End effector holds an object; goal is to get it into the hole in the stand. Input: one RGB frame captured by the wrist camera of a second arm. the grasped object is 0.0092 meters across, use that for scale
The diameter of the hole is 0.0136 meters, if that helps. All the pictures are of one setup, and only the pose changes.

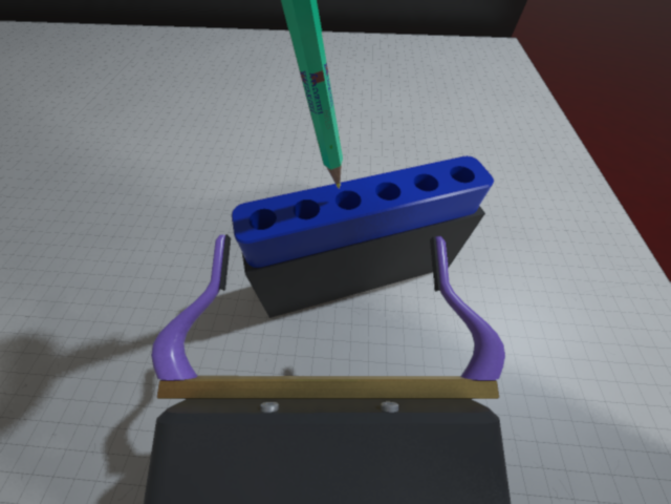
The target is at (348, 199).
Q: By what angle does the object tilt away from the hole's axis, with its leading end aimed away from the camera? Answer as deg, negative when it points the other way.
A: 4

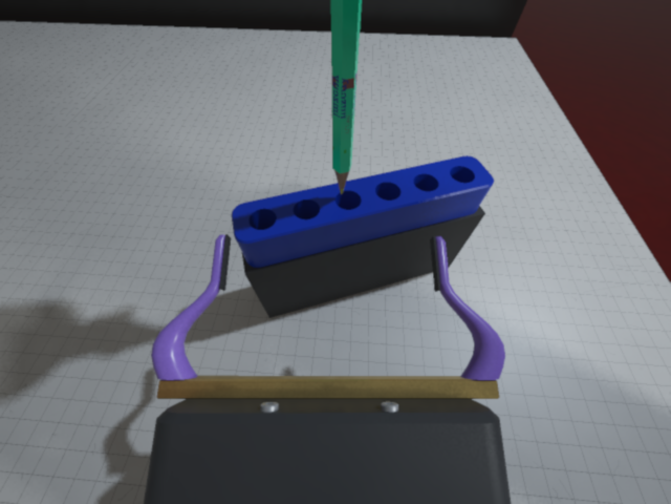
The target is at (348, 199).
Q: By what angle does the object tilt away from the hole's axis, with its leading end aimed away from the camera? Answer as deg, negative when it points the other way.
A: 0

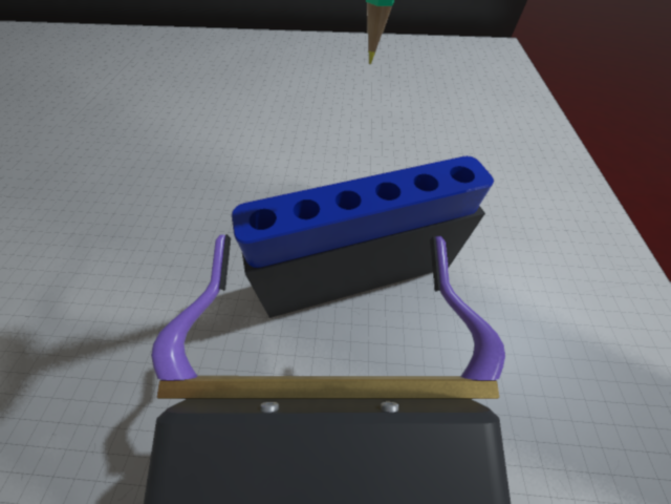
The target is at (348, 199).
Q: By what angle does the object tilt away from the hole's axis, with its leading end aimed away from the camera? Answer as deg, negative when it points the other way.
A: -2

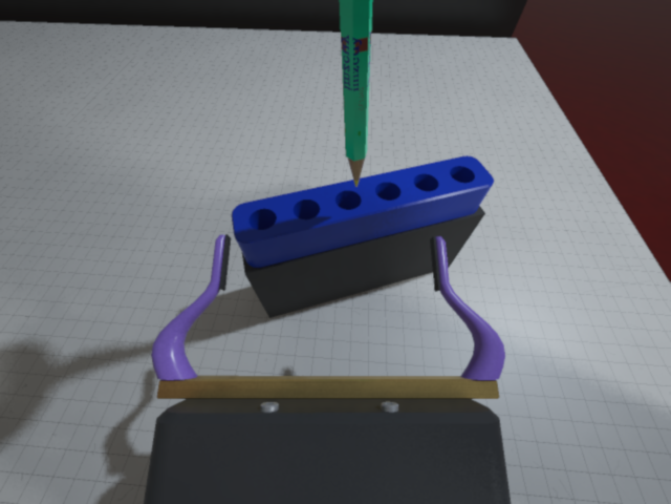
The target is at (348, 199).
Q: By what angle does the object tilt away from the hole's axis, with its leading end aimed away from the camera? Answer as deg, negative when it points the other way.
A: -1

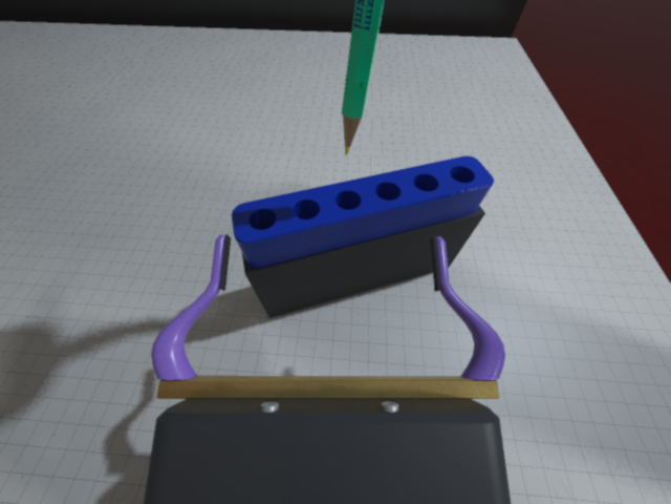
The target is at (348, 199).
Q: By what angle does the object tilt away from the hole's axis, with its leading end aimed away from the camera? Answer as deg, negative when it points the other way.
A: -10

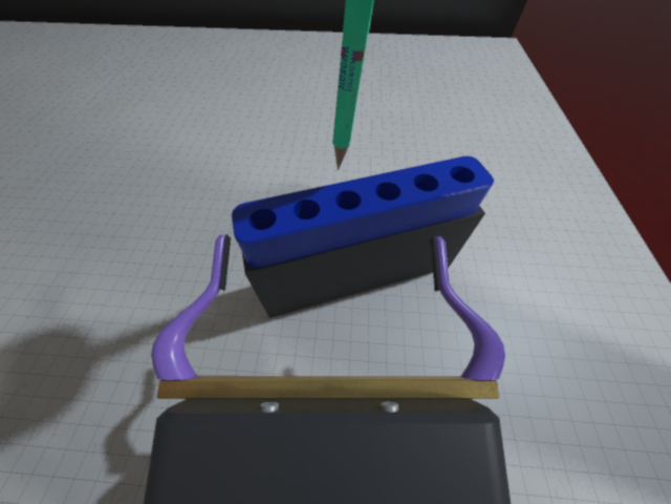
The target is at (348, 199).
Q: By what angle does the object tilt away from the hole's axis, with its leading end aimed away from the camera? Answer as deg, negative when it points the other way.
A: 3

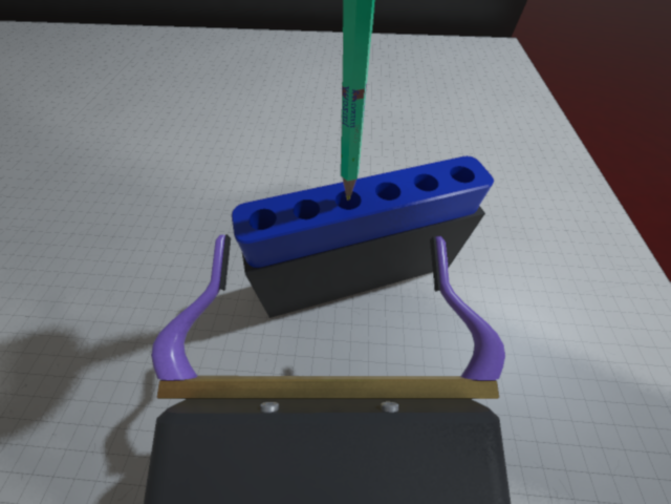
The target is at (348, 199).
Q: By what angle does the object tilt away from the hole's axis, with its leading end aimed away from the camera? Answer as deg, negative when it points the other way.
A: 0

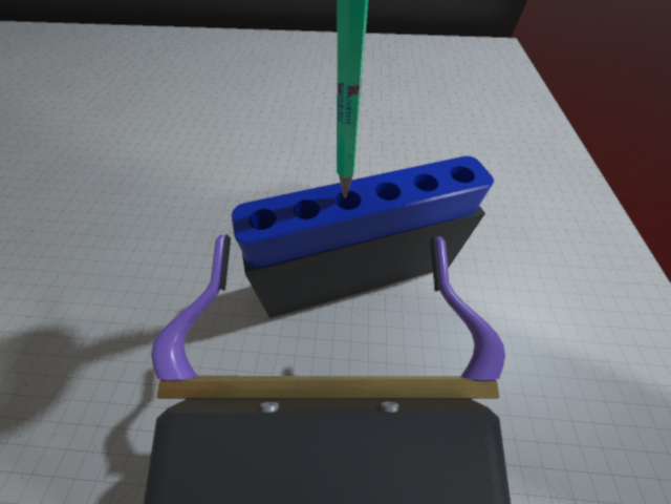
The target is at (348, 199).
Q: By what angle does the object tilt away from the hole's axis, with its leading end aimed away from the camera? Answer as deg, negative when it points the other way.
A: 0
